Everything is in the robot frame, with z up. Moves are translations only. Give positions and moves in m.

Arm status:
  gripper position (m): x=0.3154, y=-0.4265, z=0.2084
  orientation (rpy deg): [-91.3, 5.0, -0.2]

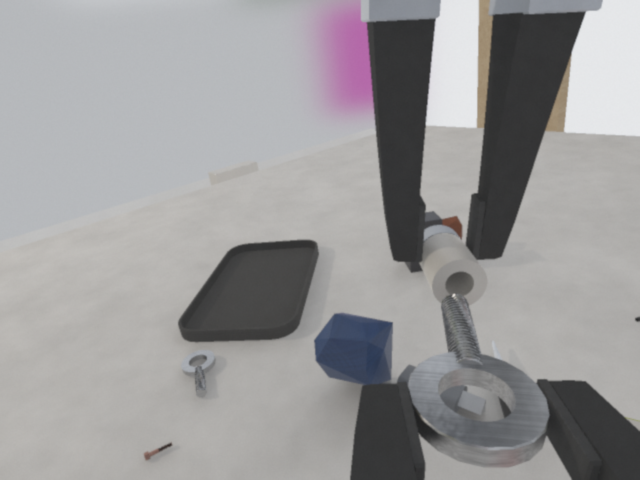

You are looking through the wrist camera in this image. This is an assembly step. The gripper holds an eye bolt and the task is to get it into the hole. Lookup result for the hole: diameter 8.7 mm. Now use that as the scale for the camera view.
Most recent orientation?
[-91.3, 5.0, -0.2]
